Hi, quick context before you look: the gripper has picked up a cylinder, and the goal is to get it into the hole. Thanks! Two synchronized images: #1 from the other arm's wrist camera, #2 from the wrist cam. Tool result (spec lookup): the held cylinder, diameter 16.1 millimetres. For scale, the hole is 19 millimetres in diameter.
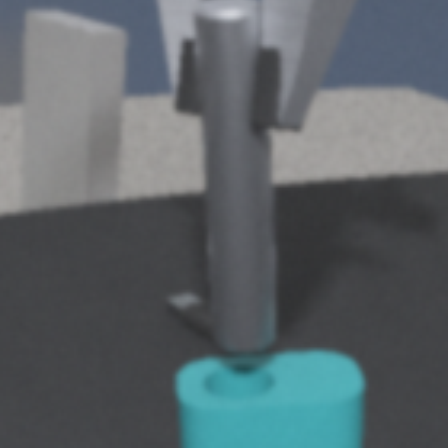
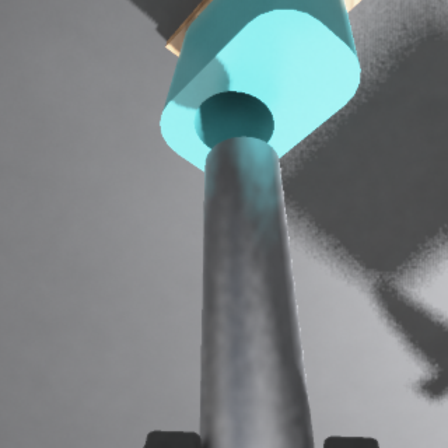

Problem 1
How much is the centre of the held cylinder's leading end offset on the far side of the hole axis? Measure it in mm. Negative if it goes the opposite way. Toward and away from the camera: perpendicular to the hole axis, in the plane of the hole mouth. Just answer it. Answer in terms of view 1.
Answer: -1.6

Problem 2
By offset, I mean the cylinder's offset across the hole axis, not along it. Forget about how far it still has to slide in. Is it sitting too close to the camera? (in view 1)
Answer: Yes

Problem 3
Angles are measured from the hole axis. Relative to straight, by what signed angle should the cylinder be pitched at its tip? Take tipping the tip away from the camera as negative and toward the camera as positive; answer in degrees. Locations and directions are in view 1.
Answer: +7.0°

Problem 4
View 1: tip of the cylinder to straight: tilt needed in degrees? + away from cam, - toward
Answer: -7.0°
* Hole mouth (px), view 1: (239, 382)
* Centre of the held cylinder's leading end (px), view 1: (244, 339)
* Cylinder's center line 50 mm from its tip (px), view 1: (237, 155)
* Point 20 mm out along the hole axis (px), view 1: (236, 311)
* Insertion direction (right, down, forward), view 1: [0.10, 0.86, 0.49]
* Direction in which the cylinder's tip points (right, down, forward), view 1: [0.11, 0.80, 0.59]
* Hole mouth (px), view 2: (234, 124)
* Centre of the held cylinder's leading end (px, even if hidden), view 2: (242, 160)
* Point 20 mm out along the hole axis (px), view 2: (228, 182)
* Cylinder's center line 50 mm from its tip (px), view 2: (254, 395)
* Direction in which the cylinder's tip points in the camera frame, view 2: [-0.05, -0.64, 0.77]
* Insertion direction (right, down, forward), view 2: [0.04, -0.57, 0.82]
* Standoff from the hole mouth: 13.0 mm
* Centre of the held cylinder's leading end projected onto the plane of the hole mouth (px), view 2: (244, 124)
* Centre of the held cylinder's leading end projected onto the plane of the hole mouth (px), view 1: (246, 384)

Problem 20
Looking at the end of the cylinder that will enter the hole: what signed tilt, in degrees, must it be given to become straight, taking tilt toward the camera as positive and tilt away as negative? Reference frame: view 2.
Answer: -4.3°

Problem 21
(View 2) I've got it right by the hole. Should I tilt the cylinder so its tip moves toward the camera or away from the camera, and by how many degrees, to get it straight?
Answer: Tip away from the camera, 4.3°
